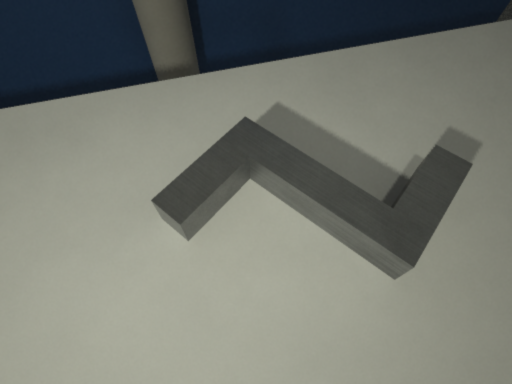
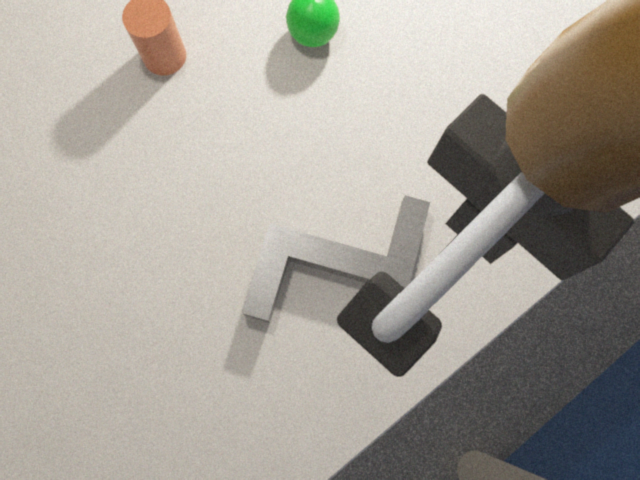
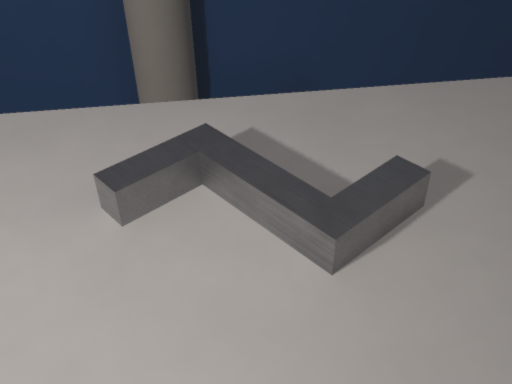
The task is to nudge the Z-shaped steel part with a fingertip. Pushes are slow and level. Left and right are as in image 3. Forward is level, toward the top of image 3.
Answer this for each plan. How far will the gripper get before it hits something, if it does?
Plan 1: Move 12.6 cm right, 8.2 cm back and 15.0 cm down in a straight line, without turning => About 19.9 cm
